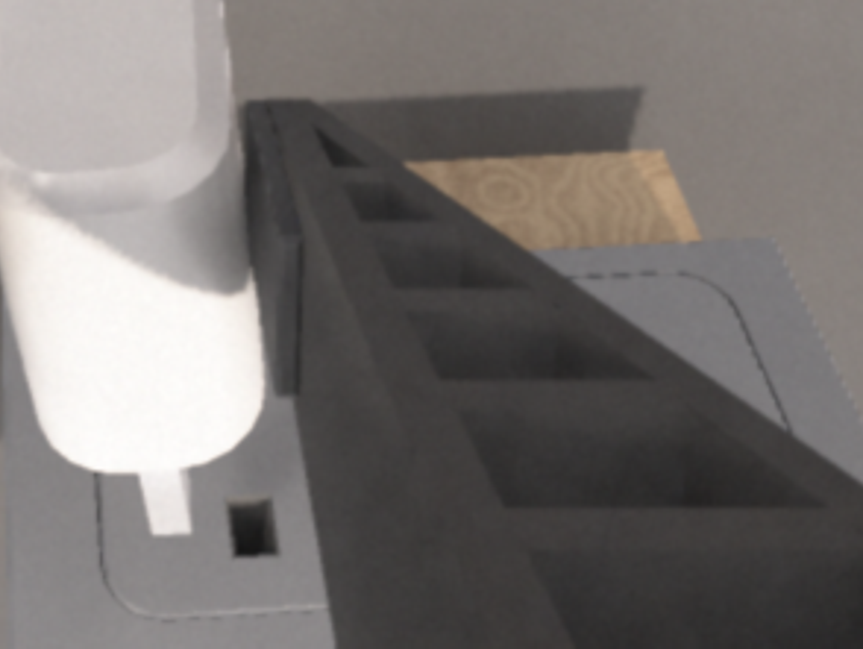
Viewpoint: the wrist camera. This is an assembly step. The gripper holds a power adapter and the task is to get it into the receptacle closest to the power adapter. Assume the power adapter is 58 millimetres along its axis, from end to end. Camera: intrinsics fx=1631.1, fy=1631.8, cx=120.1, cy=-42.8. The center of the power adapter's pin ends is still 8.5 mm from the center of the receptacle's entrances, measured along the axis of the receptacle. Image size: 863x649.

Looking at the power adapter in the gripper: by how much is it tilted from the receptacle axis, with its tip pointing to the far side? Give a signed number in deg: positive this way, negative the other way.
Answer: -0.7

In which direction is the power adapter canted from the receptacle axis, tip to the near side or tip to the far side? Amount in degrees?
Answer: 0.7° to the near side

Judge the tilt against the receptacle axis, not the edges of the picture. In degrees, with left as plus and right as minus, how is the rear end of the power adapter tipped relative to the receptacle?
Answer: +7.8°

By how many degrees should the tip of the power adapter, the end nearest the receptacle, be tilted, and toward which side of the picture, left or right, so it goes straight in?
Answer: 7.8° to the left

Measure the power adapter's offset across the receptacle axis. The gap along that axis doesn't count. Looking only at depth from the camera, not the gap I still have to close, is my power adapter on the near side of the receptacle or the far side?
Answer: It's on the near side.

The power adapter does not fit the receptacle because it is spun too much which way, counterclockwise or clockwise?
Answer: clockwise

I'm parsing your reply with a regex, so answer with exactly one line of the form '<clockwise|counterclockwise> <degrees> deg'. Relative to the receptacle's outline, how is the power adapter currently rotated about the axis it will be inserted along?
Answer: clockwise 3.9 deg

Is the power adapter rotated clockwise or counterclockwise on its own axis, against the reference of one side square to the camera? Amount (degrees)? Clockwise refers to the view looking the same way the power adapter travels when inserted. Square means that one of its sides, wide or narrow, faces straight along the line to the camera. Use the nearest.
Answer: 7.9° clockwise
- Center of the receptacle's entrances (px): [240, 440]
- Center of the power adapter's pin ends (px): [169, 423]
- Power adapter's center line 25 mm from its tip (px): [141, 276]
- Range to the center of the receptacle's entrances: 20.0 cm
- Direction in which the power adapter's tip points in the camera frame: [0.13, 0.78, 0.61]
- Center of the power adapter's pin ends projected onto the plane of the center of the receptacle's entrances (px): [168, 466]
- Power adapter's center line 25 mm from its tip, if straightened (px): [174, 280]
